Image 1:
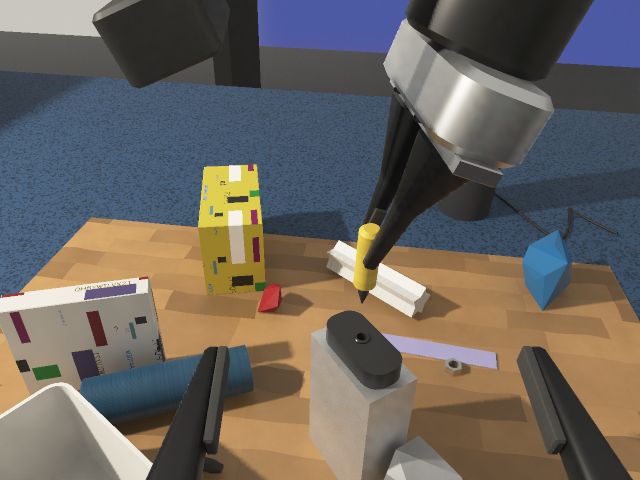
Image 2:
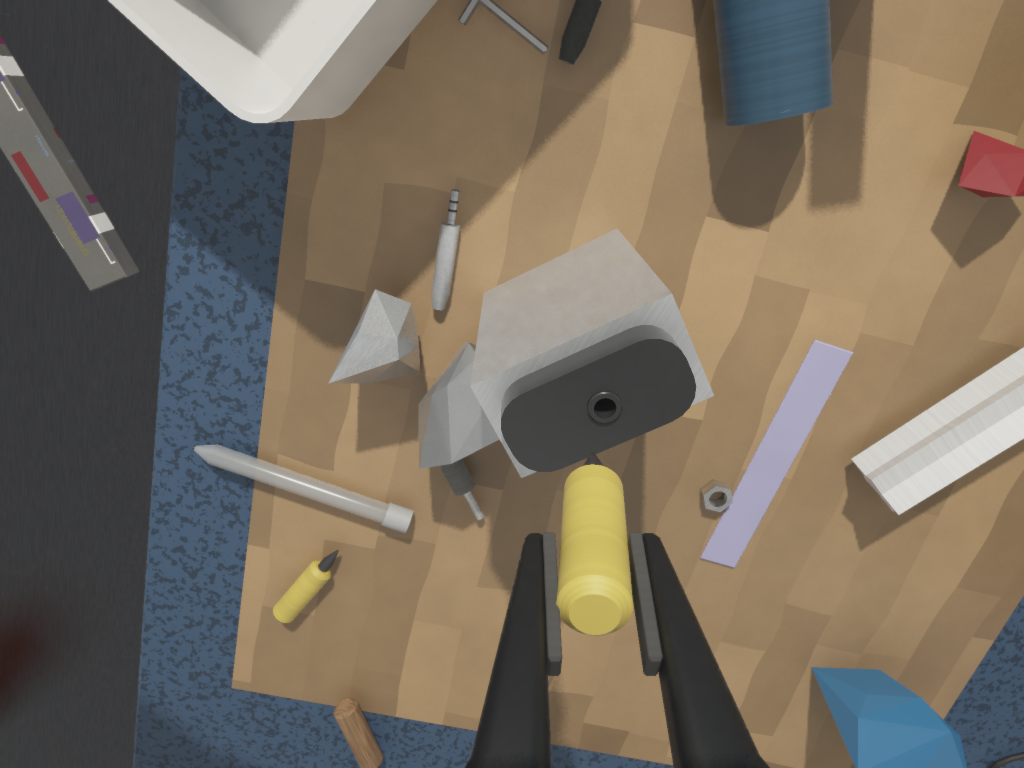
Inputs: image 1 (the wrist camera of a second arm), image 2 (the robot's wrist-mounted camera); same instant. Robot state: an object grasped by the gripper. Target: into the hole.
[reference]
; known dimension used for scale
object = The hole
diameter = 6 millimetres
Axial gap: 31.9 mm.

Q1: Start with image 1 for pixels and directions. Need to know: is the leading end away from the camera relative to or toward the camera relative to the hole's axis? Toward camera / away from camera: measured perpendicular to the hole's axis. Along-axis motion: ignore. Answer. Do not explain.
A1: toward
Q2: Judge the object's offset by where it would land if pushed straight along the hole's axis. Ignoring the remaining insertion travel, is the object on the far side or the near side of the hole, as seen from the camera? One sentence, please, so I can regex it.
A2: It is on the near side.
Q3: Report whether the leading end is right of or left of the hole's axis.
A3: left
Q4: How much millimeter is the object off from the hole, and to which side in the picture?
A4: 1.6 mm to the left
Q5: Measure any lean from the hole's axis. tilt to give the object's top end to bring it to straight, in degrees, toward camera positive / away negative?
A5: -6°
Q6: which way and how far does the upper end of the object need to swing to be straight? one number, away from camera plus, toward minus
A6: +6°
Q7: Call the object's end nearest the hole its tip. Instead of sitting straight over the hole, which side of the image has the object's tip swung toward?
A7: Left
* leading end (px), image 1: (361, 303)
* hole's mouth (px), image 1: (361, 336)
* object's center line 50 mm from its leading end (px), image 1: (371, 231)
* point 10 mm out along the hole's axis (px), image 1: (362, 323)
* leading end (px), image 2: (593, 454)
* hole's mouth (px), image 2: (605, 408)
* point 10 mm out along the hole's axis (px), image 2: (610, 424)
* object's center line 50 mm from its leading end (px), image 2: (594, 607)
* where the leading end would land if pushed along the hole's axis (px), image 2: (580, 397)
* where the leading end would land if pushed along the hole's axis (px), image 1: (358, 345)
